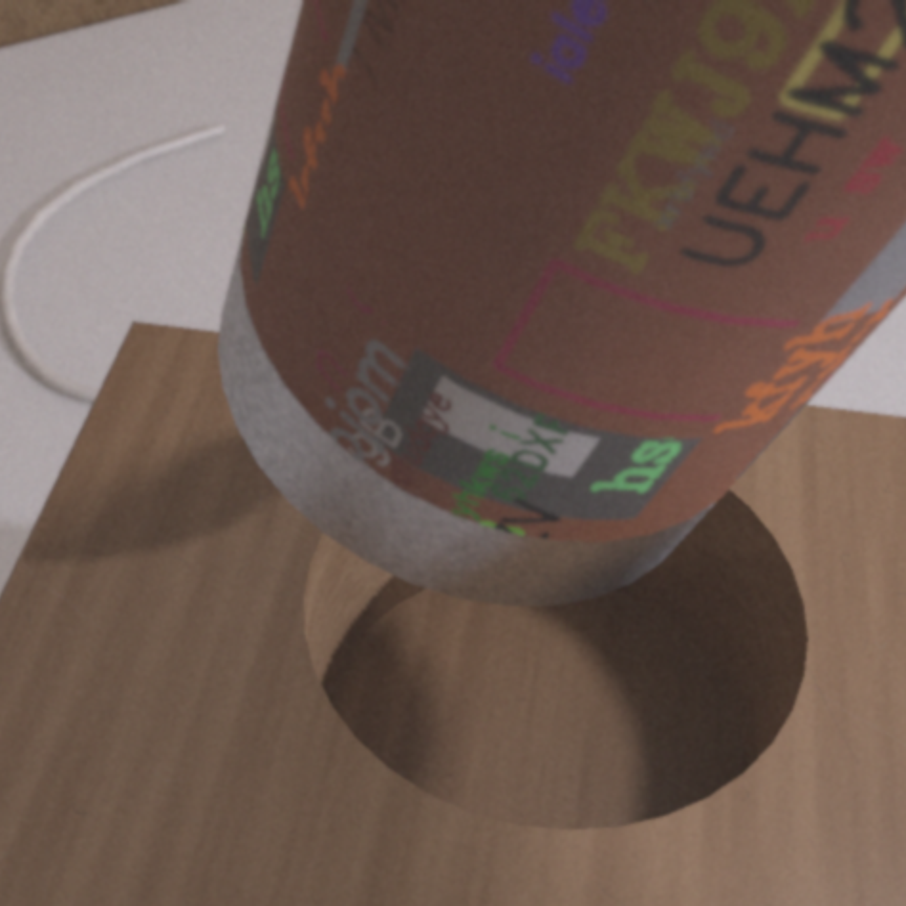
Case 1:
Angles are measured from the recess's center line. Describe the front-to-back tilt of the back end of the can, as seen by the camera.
Leaning toward the camera
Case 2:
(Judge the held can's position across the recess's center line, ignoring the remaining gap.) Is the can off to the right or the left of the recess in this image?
The left
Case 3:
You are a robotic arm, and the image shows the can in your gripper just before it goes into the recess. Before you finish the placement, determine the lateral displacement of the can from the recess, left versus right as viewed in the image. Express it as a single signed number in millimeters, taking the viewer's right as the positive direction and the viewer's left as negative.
-12.8 mm
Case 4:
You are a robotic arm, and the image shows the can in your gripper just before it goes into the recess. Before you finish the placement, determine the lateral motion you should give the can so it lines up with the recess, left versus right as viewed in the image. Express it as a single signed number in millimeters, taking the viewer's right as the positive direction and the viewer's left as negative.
+12.8 mm
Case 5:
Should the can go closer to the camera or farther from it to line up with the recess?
Closer
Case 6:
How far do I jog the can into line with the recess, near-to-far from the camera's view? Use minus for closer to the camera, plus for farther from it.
-5.4 mm
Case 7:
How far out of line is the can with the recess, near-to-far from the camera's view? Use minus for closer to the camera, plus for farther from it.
+5.4 mm
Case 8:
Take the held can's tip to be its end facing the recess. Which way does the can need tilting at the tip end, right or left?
Right
